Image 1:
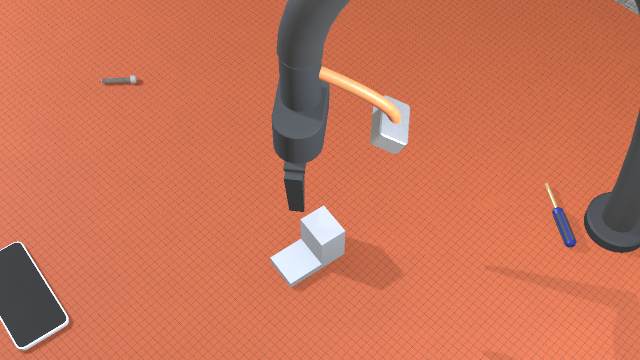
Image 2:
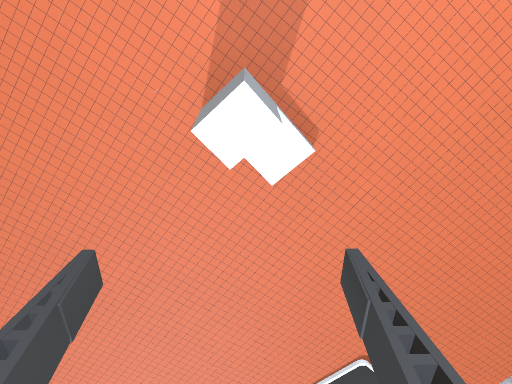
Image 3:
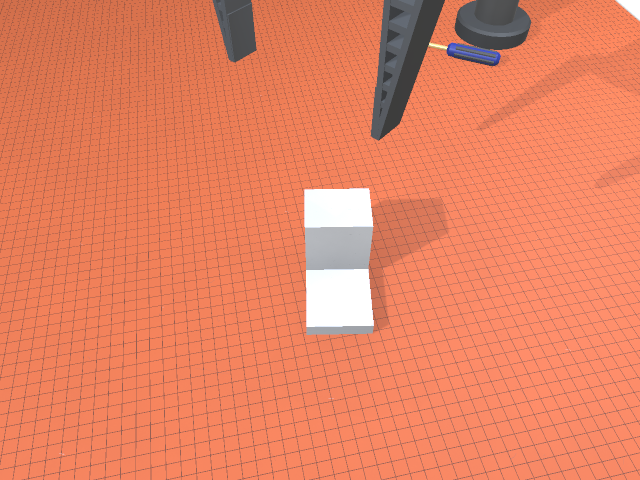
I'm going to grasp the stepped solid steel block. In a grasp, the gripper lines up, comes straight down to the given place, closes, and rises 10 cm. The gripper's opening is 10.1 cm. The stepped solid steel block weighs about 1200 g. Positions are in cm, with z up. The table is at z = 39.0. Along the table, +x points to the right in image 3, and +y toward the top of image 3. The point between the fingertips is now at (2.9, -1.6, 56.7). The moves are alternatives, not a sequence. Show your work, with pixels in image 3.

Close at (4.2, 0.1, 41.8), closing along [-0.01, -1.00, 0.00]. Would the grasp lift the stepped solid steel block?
Open fingertips: (328, 290) and (328, 191)
Their height above the table: 2.8 cm
Way in: clear.
The fingers overlap it by 3.5 cm from their tips.
Width at the pads: 3.8 cm
Once gripped, the pads press on it head-on.
Weight: about 1200 g
Center of mass: (337, 247), 1.1 cm horizontally from the middle of where it's gripped
The pads can hold that.
Answer: Yes

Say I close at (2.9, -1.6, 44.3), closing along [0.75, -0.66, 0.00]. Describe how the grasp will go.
Open fingertips: (262, 200) and (365, 270)
Their height above the table: 5.3 cm
Way in: clear.
The fingers overlap it by 1.0 cm from their tips.
They meet a corner or a slope.
That's too steep for friction to hold.
Answer: It slips out as the fingers close.

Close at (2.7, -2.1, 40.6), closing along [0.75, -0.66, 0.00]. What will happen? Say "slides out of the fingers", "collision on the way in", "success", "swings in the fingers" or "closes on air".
Open fingertips: (263, 236) and (359, 305)
Their height above the table: 1.6 cm
Way in: clear.
The fingers overlap it by 4.7 cm from their tips.
They meet a corner or a slope.
That's too steep for friction to hold.
Answer: slides out of the fingers
